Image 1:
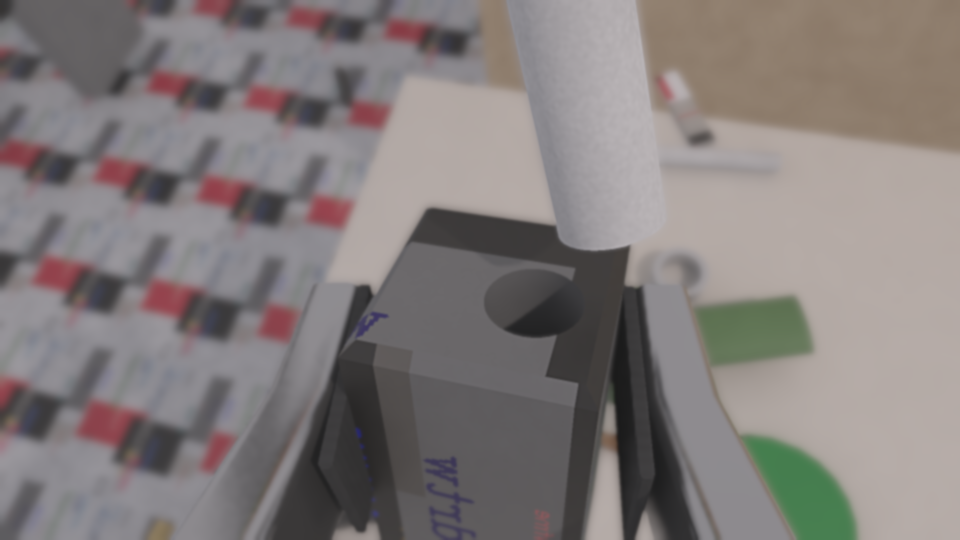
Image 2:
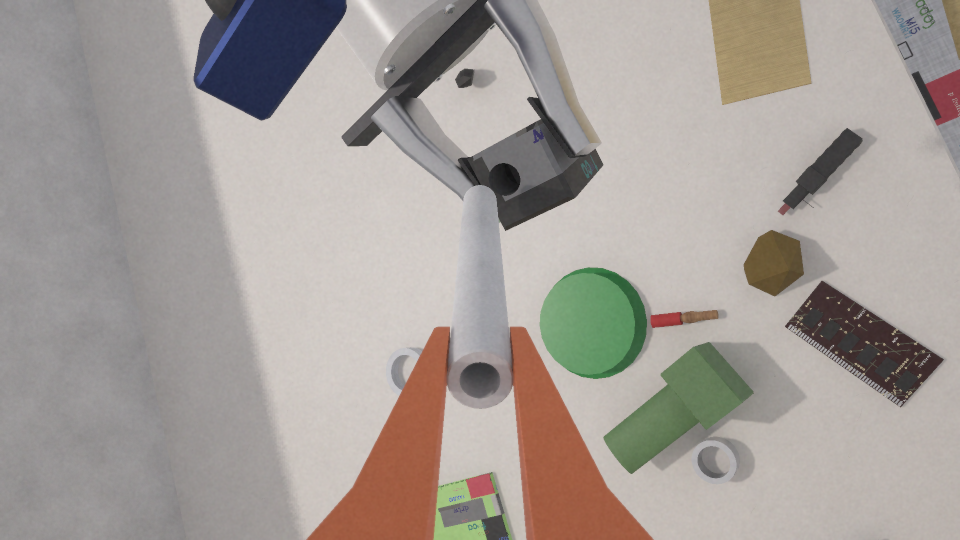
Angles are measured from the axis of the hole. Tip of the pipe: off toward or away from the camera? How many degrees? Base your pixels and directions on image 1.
Toward, 11°
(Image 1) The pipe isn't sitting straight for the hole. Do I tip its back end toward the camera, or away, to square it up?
Toward
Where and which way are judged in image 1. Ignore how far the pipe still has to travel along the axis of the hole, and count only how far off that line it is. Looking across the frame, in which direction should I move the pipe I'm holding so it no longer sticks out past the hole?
To the left.
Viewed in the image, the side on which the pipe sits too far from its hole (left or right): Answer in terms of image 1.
Right
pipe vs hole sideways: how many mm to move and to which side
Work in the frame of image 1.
8.7 mm, left
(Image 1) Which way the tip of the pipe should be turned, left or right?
It should be turned to the left.
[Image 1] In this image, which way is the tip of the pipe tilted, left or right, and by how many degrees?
Right, 15 degrees
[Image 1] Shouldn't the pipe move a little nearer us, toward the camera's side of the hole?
Yes
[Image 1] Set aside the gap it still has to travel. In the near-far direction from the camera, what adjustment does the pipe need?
Move it nearer the camera.
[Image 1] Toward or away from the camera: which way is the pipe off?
Away from the camera
